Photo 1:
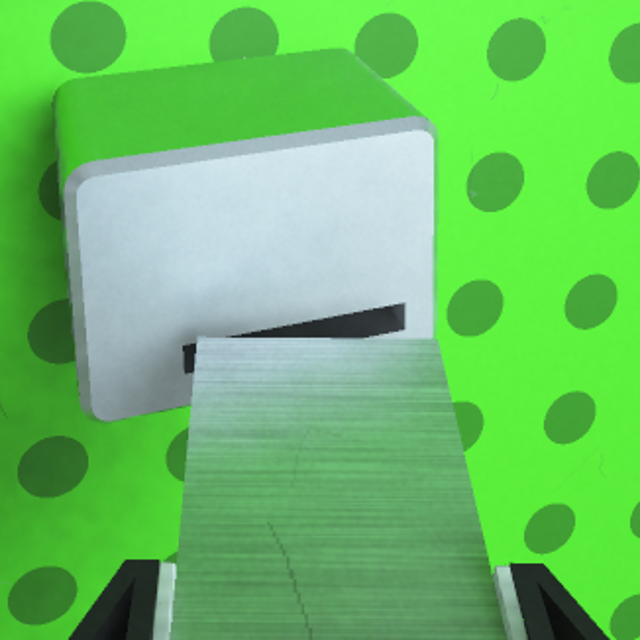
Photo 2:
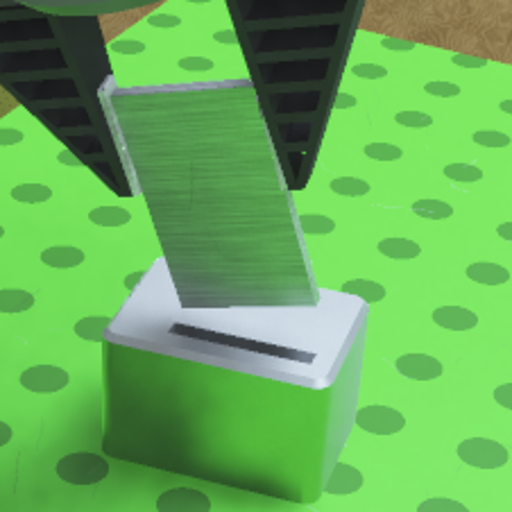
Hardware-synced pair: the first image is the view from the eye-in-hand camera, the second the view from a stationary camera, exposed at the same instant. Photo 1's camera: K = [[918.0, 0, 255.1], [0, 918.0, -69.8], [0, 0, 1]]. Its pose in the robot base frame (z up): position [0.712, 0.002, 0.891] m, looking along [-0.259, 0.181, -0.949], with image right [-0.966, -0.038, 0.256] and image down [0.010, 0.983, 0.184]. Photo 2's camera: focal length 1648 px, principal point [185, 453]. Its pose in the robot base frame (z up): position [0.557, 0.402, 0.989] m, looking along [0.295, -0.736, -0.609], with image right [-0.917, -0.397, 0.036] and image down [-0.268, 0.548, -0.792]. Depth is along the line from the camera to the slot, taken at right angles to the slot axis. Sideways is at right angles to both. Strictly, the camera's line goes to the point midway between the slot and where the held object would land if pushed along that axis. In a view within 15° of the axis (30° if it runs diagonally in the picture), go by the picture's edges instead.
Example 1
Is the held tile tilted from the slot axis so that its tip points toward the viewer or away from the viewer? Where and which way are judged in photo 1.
Toward
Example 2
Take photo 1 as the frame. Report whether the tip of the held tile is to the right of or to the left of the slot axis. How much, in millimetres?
1.9 mm right
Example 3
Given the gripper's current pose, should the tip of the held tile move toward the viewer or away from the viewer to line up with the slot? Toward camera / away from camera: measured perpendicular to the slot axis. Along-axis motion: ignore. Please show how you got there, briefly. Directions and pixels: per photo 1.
Photo 1: tip at [317, 346], slot at [298, 337]
Photo 2: tip at [250, 303], slot at [241, 343]
Let g be the gap along the axis, d the offset away from photo 1's camera, and s the offset to the right in photo 1
s ≈ 1.9 mm
In photo 1 it looks 2.4 mm out along the axis: 0.62 g + 0.78 d - 0.01 s = 2.4
In photo 2 it looks 9.6 mm out along the axis: 0.83 g - 0.55 d + 0.07 s = 9.6
Solving: g = 8.8 mm, d = -3.9 mm
Answer: Away
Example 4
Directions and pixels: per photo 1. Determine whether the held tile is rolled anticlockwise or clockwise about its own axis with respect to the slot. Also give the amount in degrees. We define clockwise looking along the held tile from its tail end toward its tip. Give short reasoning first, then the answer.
Across its tip, its midline runs from [197, 345] to [436, 347]
Matched to the slot, that would run from [197, 346] to [436, 346]
So it's rolled about 1° clockwise
Answer: 1° clockwise
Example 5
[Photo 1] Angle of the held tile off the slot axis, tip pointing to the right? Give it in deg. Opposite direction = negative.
18
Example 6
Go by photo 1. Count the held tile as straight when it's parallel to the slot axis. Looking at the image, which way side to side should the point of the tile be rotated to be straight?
Left
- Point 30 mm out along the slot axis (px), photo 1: [370, 482]
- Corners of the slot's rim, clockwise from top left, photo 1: [182, 345], [405, 302], [405, 329], [184, 374]
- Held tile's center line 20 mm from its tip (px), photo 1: [325, 468]
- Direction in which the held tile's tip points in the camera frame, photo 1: [0.01, -0.34, 0.94]
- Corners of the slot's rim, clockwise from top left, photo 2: [174, 322], [316, 353], [311, 364], [167, 332]
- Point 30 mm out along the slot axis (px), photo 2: [249, 234]
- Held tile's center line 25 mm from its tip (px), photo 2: [223, 217]
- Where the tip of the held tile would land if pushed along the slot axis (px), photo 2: [248, 333]
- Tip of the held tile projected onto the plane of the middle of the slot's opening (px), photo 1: [298, 311]
